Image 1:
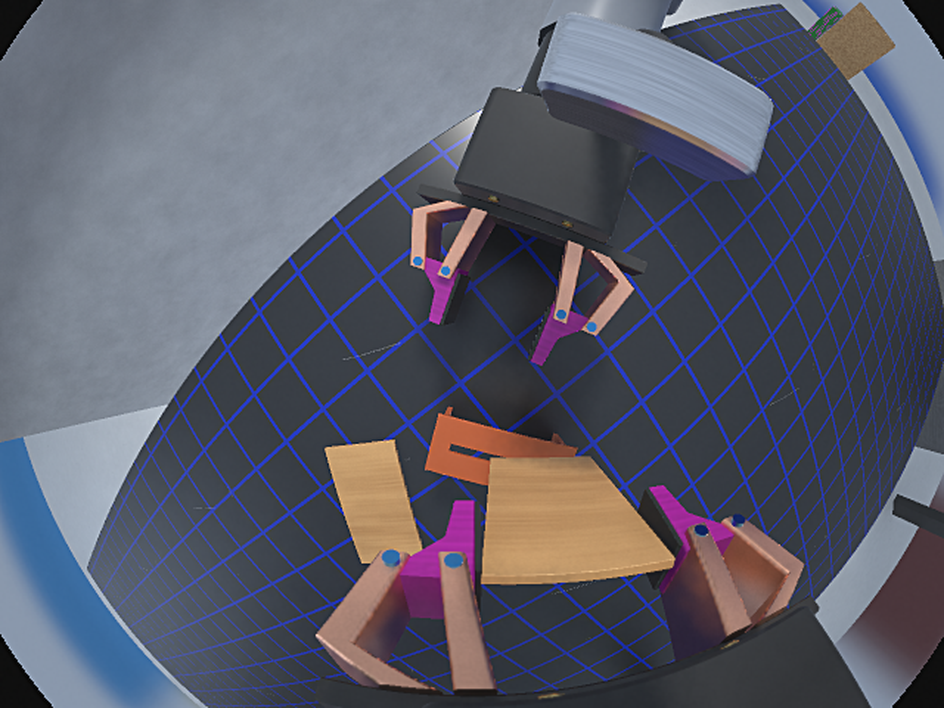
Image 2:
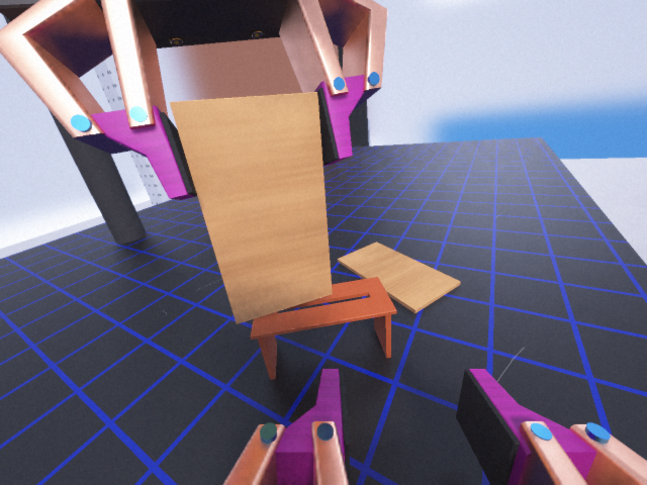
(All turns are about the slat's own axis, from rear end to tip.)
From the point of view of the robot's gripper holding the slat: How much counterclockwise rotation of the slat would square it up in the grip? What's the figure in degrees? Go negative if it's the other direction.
0
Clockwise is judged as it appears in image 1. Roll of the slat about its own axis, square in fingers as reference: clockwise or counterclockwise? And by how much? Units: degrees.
0°
